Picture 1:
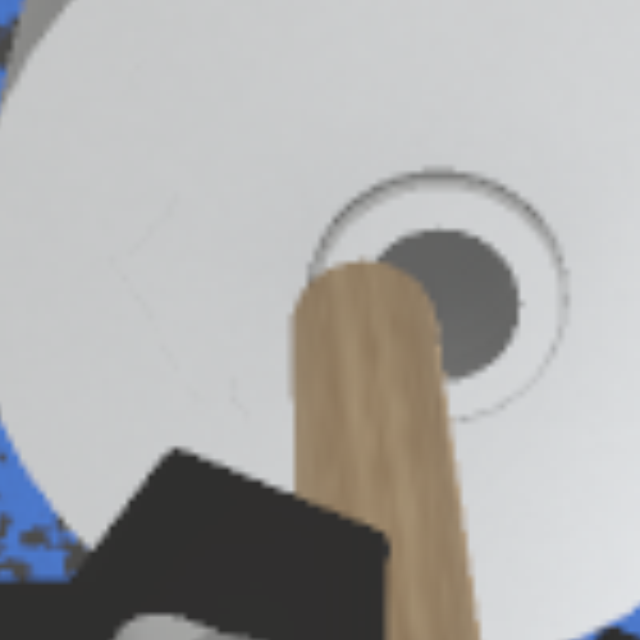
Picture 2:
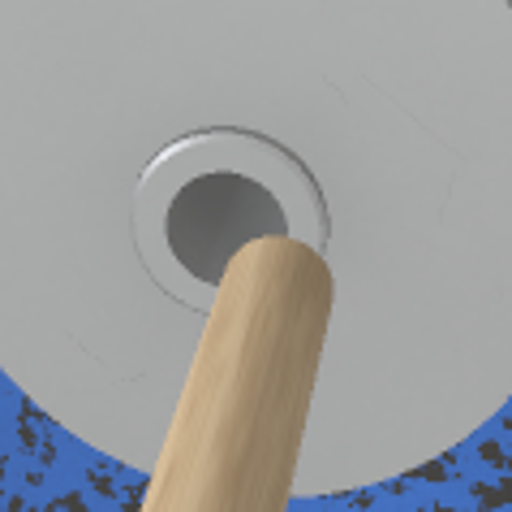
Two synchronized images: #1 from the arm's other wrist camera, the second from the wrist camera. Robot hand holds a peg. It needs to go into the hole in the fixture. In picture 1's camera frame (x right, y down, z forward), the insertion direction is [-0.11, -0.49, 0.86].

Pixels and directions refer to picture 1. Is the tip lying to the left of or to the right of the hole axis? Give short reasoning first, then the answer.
Tip at (363, 322), hole at (439, 306)
Gap along the axis ≈ 7.3 mm
Pushed straight in, it lands at (359, 270)
Its miss has a component of 75.7 px left
Scale that way ≈ 19.86 px/mm
Offset = 75.7 / 19.86 = 3.8 mm
=> Left

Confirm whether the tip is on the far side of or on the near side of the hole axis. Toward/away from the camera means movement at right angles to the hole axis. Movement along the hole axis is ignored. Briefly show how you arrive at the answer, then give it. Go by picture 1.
Picture 1: tip at (363, 322), hole at (439, 306)
Picture 2: tip at (280, 281), hole at (226, 230)
Let g be the gap along the axis, d the offset away from picture 1's camera, and s the offset to the right in picture 1
s ≈ -3.8 mm
In picture 1 it looks 0.3 mm out along the axis: 0.35 g + 0.93 d + 0.03 s = 0.3
In picture 2 it looks 1.7 mm out along the axis: 0.42 g - 0.58 d + 0.7 s = 1.7
Solving: g = 7.2 mm, d = -2.3 mm
=> Near side

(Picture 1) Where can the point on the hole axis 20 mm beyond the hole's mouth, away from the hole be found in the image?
(462, 464)

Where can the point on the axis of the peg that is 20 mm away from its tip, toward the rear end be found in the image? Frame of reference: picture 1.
(377, 491)

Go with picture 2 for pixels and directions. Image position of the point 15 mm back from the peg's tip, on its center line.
(247, 395)

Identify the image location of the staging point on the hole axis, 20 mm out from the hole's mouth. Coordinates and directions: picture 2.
(175, 370)

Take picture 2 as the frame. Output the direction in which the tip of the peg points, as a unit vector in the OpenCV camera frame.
[0.08, -0.51, 0.86]

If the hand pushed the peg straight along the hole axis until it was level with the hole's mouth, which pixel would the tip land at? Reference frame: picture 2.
(294, 235)

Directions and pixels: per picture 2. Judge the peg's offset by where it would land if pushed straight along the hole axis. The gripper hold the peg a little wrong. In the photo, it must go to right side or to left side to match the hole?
Left side

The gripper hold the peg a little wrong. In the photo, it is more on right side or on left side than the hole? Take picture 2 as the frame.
Right side
